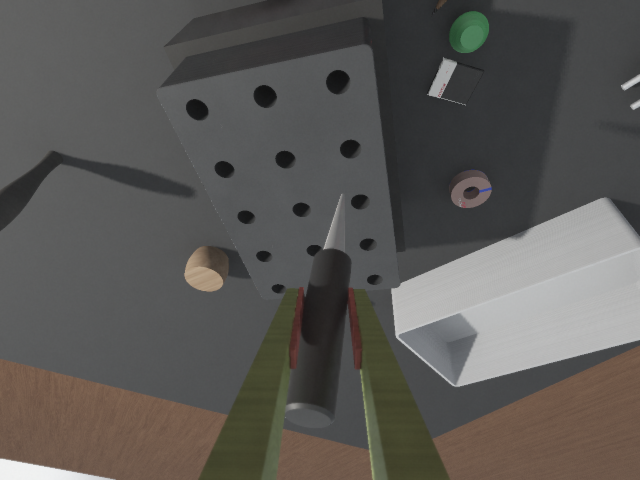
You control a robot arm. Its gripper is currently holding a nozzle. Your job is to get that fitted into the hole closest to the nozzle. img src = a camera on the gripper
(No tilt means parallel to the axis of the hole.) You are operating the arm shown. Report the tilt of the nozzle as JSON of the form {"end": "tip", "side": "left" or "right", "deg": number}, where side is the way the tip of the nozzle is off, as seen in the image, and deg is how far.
{"end": "tip", "side": "right", "deg": 5}
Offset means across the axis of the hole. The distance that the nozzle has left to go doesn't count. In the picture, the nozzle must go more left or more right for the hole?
More right
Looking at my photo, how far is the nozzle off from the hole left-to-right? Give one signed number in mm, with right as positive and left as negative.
-3.4 mm
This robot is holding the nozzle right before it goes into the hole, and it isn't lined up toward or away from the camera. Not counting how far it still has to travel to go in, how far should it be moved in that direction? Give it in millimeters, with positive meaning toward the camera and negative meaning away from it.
+1.4 mm
